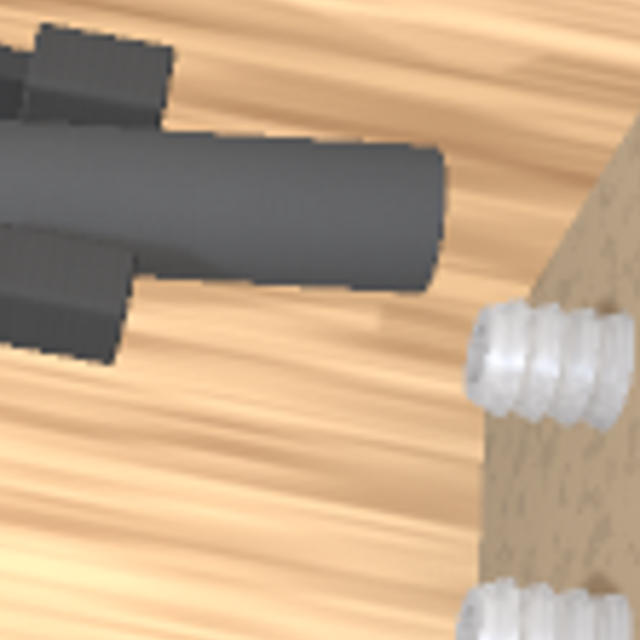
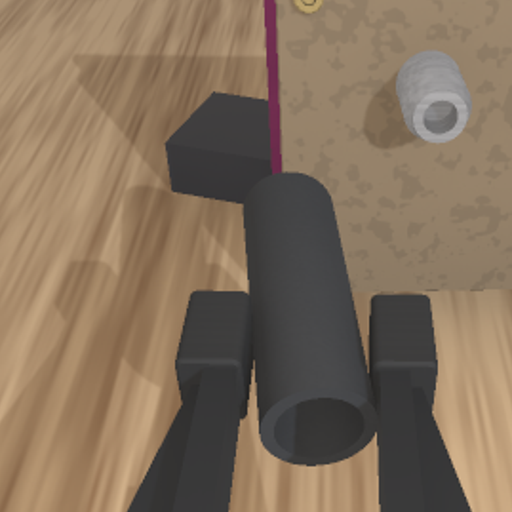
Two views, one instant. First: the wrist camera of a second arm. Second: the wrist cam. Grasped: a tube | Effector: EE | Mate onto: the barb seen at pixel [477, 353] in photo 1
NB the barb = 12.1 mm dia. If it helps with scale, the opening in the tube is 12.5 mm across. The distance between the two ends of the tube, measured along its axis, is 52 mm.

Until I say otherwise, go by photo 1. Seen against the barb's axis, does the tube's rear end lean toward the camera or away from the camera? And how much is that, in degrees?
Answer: 0.4 degrees away
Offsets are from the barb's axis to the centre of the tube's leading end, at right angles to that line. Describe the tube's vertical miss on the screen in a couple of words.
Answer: Too far up
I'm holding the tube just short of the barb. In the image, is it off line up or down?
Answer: up
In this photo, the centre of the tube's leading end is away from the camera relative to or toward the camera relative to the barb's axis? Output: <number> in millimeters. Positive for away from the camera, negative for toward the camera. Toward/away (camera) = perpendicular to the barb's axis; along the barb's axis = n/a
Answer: 28.5
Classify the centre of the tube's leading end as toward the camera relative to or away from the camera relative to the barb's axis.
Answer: Away
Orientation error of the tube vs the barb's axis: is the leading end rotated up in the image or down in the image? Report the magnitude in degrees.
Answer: 4.3 degrees up
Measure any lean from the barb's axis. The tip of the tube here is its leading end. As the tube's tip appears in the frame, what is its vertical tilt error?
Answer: Tip tilted up
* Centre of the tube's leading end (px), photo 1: (430, 220)
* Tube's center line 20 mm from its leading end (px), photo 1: (248, 209)
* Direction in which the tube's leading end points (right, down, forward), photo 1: [1.00, 0.06, -0.02]
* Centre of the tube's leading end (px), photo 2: (288, 210)
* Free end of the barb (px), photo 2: (440, 117)
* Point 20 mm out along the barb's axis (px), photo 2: (461, 176)
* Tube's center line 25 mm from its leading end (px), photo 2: (301, 300)
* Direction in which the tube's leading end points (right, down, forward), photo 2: [-0.16, -0.72, 0.67]
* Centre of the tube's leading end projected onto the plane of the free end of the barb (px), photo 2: (288, 207)
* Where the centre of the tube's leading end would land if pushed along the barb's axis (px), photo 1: (441, 221)
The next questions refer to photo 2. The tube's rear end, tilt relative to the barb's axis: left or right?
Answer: Right
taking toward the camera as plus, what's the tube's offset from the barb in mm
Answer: -11.7 mm
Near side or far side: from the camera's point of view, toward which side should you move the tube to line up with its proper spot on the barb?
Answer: Near side
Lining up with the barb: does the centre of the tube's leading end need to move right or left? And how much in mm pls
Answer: 29.1 mm right
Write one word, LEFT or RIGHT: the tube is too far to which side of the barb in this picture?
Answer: LEFT
